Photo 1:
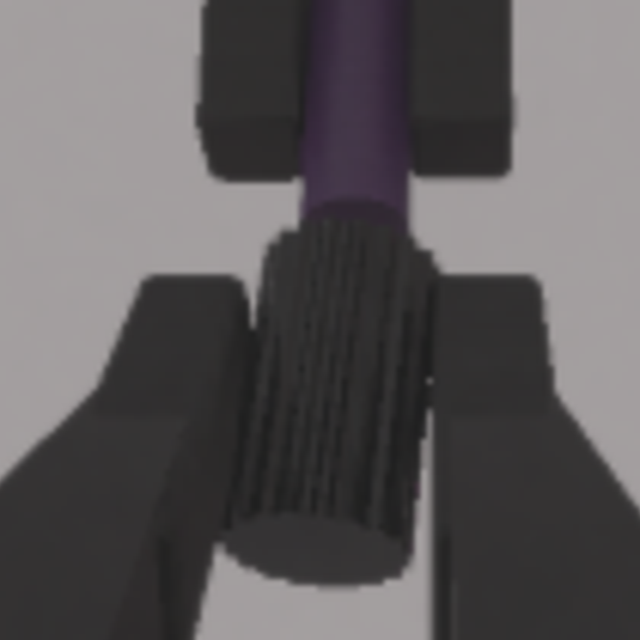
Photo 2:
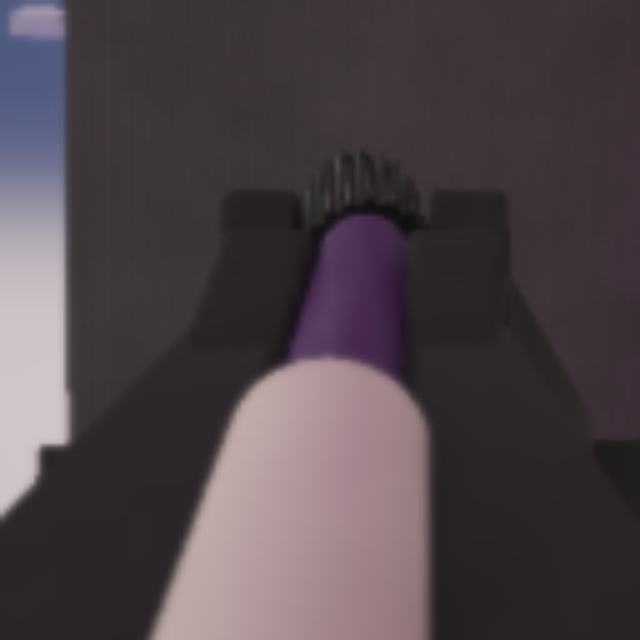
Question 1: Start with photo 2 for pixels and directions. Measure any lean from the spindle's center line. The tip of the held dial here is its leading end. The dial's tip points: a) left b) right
b
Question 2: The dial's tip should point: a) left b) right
a
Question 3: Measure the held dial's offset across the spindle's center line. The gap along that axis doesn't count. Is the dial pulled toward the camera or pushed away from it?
pushed
